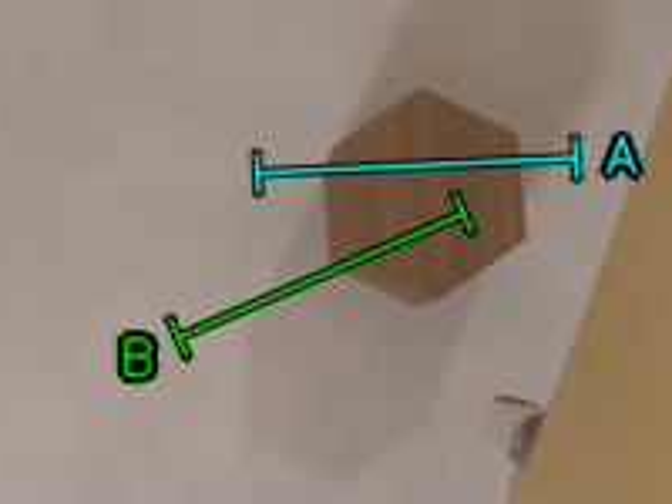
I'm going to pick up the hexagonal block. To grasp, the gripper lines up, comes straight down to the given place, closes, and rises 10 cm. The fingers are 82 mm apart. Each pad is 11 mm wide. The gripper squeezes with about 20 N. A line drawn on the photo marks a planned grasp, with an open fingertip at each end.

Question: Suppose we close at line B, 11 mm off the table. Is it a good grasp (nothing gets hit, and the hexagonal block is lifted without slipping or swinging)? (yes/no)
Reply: no
